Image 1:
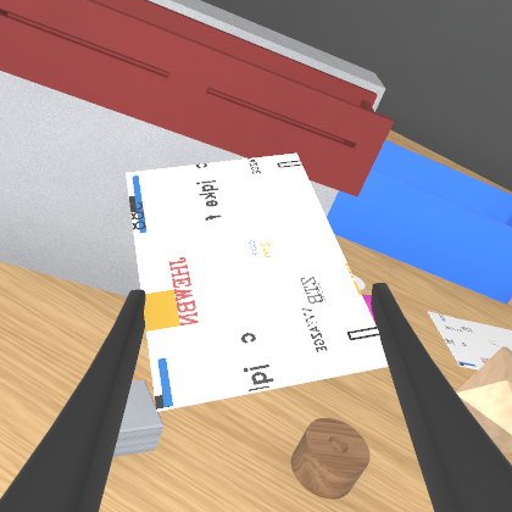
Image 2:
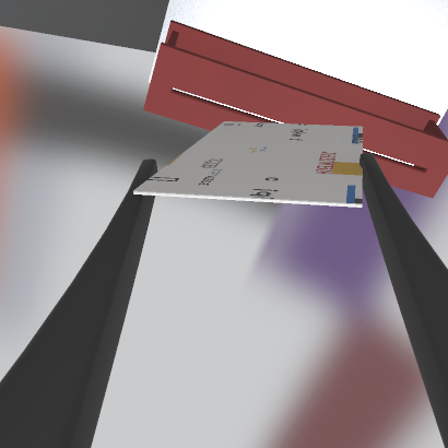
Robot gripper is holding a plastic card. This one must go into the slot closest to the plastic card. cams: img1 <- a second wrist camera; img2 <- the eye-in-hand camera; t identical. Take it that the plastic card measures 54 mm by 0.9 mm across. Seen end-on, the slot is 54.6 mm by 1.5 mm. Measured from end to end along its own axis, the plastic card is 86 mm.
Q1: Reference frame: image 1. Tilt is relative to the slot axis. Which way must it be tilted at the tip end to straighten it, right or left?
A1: right
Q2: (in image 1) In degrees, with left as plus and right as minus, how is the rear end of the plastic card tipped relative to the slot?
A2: -13°
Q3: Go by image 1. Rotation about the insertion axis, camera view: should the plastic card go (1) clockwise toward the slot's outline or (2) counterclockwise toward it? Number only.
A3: 1
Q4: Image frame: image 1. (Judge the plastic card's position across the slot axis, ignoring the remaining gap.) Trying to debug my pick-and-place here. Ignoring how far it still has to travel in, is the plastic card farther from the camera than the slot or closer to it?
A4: Farther
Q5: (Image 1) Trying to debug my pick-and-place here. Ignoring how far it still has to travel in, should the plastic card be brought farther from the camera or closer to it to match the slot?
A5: Closer
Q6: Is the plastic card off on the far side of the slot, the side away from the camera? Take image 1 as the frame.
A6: Yes
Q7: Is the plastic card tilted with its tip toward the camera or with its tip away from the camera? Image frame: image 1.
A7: It's tilted 13° with its tip toward the camera.
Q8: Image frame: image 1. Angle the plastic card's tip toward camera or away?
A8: away
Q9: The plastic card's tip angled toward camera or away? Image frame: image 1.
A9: toward
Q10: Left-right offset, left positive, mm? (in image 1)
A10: 22.8 mm
